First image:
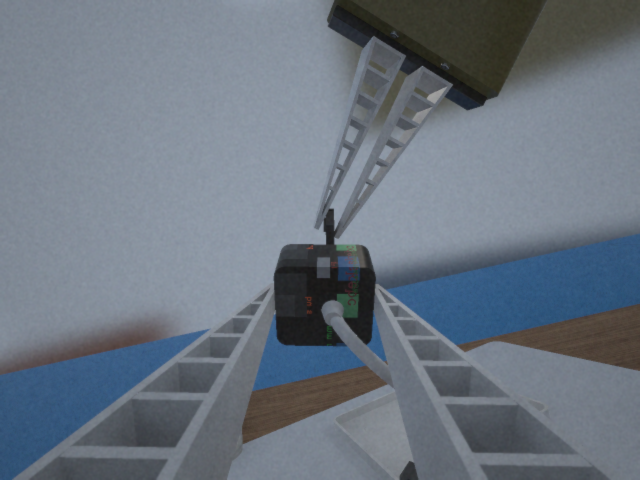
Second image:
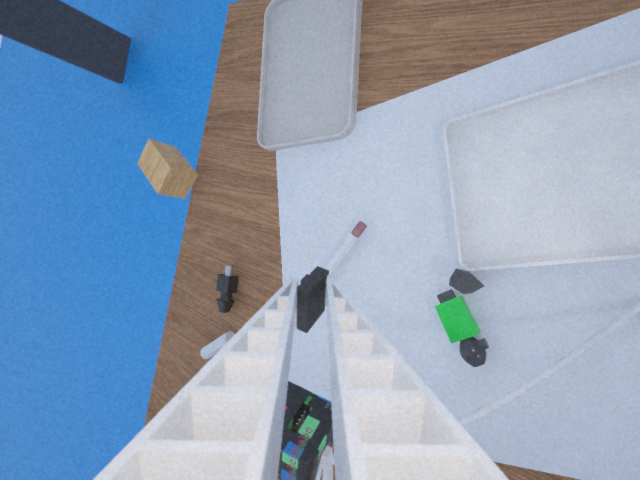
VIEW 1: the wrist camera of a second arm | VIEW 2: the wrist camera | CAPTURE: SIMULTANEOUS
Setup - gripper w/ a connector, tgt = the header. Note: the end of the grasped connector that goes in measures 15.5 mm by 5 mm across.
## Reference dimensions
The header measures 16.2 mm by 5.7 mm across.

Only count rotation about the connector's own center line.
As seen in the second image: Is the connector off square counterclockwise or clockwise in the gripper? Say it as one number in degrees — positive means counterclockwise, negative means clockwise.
-29
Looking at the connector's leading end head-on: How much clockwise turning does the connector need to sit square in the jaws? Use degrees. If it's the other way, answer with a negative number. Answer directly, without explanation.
29
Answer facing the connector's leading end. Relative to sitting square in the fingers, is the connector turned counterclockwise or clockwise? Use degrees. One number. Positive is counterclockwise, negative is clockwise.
29
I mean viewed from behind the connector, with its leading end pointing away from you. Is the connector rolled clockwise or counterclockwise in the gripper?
Clockwise
